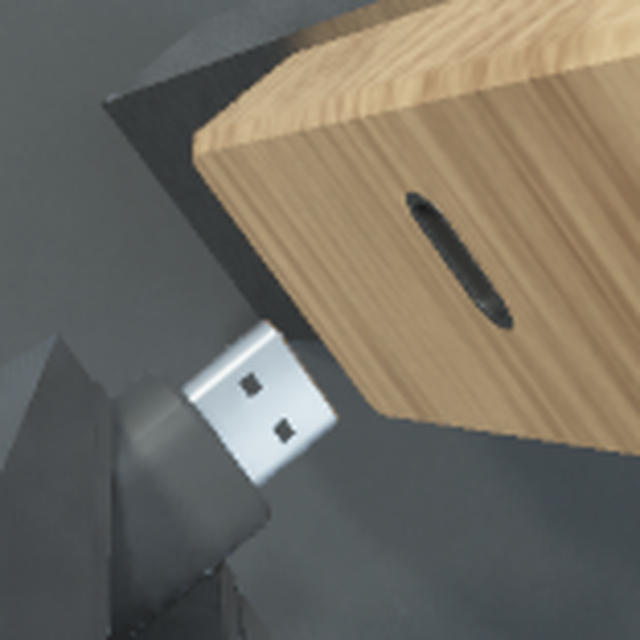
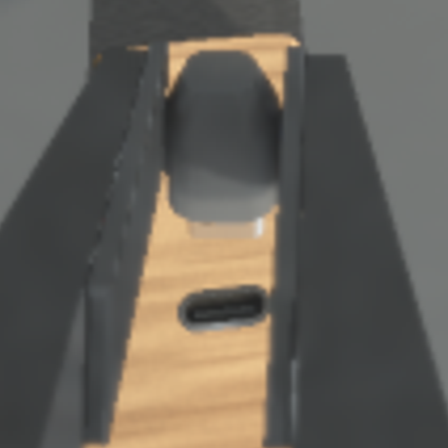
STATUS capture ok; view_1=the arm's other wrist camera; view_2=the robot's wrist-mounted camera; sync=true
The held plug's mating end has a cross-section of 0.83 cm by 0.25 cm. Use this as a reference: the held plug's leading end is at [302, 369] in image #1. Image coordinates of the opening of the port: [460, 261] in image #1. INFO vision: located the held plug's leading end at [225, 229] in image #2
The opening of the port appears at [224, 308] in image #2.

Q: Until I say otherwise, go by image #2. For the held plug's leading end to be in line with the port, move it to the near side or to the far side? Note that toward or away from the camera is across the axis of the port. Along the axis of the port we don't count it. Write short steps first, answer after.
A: Image #2: tip at [225, 229], port at [224, 308]
Image #1: tip at [302, 369], port at [460, 261]
Let g be the gap along the axis, d the offset away from image #2's camera, and s the offset to the right in image #2
s ≈ 0.3 mm
In image #2 it looks 7.6 mm out along the axis: 0.45 g + 0.89 d = 7.6
In image #1 it looks 11.3 mm out along the axis: 0.95 g + 0.31 d - 0.09 s = 11.3
Solving: g = 10.9 mm, d = 3.0 mm
Answer: Near side
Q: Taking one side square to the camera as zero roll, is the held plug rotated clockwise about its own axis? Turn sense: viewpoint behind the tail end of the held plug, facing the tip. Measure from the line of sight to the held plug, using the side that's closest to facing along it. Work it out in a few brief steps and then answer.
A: Across its tip, its midline runs from [187, 229] to [263, 230]
Square to the camera, that would run from [187, 233] to [263, 226]
So it's rolled about 7° clockwise
Answer: Yes
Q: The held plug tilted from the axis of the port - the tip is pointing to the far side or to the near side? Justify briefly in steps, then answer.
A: Tip at [225, 229]
20 mm back along its center line: [221, 110]
If it were straight, that would be at [222, 121]
The difference has a component of 11.5 px to the far side
At about 8.75 px/mm, that's 11.5 / 8.75 = 1.3 mm
Its tail end leans asin(1.3 / 20) = 4° that way, so its tip points to the near side
Answer: Near side
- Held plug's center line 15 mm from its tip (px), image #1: [111, 525]
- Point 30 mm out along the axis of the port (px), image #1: [79, 581]
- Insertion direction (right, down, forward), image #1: [0.76, -0.64, 0.11]
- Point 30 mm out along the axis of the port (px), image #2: [220, 154]
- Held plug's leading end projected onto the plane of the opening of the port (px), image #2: [227, 282]
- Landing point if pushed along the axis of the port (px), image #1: [437, 256]
